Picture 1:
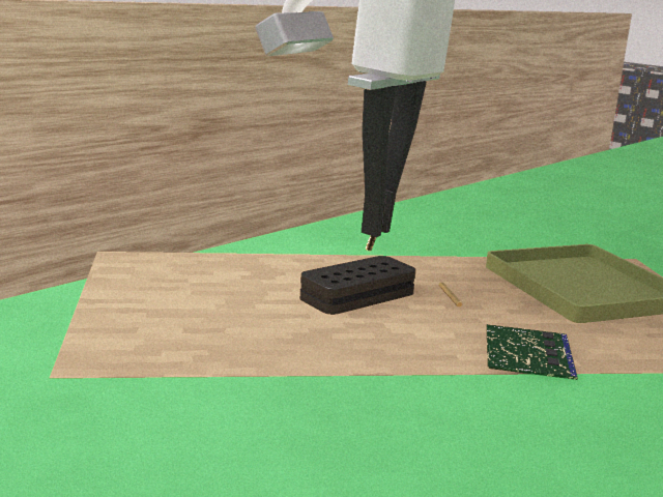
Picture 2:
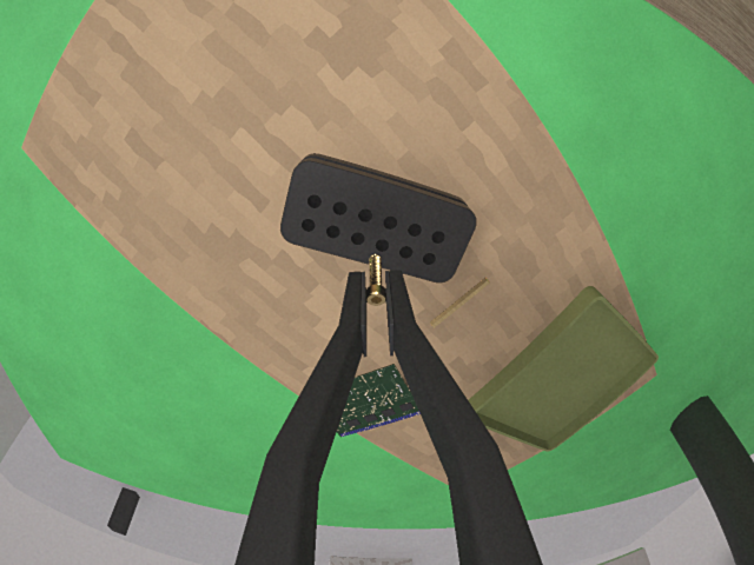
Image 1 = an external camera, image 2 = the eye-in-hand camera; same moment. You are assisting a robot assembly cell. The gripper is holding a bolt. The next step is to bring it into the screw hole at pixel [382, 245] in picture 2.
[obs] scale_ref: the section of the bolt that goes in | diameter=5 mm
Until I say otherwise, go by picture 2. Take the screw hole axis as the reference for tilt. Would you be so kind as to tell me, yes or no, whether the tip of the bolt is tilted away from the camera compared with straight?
No

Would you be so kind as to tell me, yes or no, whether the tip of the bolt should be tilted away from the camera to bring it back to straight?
Yes

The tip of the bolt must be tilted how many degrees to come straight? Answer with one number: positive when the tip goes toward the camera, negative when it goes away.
-17°

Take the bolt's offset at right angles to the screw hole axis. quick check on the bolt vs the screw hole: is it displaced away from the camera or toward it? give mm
toward the camera, 2.8 mm

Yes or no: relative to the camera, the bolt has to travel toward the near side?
No

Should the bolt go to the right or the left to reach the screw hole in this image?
The right
